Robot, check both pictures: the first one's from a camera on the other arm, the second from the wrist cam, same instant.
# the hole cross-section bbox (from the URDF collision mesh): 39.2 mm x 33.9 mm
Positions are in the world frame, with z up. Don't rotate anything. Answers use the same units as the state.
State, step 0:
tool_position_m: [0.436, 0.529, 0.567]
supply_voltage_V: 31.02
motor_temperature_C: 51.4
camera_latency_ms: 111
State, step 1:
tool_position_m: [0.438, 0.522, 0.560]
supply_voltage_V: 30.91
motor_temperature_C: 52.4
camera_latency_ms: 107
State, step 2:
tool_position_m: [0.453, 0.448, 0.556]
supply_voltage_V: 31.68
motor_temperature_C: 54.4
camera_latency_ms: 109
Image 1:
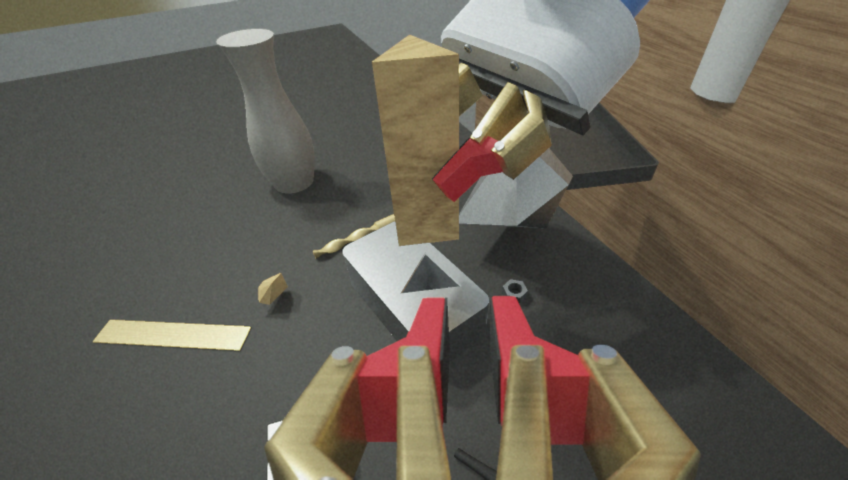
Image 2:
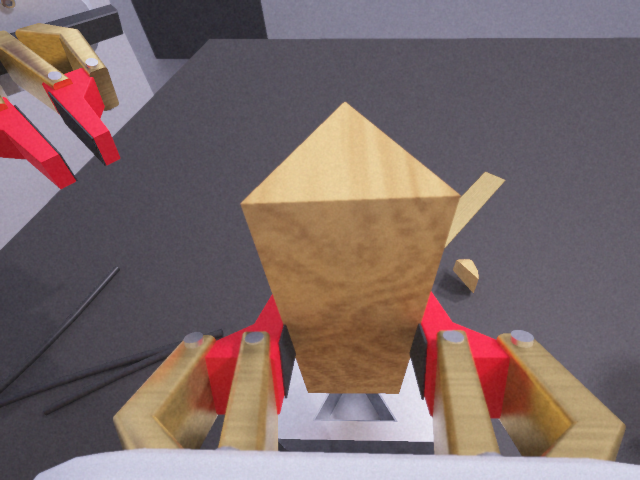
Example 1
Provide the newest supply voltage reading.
31.68 V

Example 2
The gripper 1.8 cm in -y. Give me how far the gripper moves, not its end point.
[0.000, -0.018, 0.000]

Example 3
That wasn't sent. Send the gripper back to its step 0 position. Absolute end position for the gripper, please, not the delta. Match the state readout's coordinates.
[0.436, 0.529, 0.567]
